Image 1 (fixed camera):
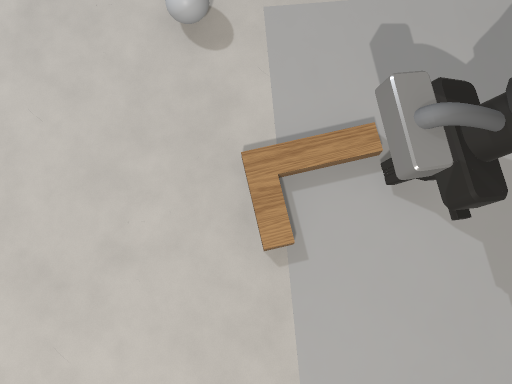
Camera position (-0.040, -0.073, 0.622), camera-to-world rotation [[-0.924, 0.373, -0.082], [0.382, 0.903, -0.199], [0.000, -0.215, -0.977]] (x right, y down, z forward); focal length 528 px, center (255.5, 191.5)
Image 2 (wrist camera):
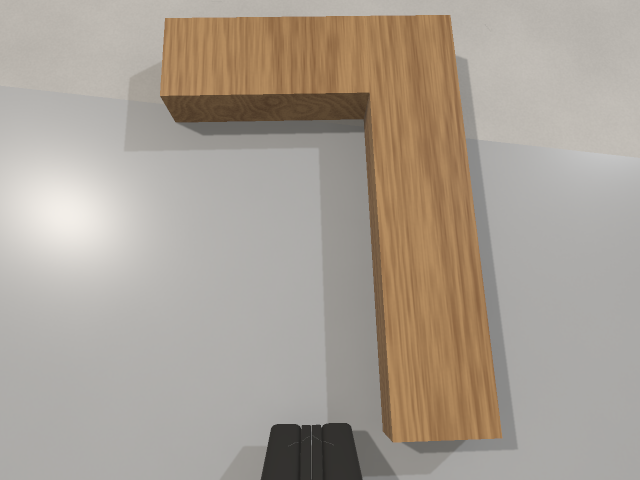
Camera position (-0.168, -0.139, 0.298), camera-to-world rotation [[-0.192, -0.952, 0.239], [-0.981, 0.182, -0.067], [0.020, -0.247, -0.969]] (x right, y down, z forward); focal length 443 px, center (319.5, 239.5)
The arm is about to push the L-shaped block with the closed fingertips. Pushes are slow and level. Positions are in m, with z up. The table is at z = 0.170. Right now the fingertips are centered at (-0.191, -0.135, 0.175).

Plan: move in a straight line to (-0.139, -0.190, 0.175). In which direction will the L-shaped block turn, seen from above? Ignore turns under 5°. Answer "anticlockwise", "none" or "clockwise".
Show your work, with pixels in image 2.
The push goes from (311, 444) to (462, 215).
In image 2, it goes mostly up.
The center of mass is at (365, 161).
The push's line passes right of the center of mass.
Pushing up, right of the center of mass, turns it counterclockwise.
Answer: anticlockwise

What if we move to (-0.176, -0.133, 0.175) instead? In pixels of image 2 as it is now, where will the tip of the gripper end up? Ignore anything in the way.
(293, 385)

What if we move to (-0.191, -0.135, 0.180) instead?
(309, 448)
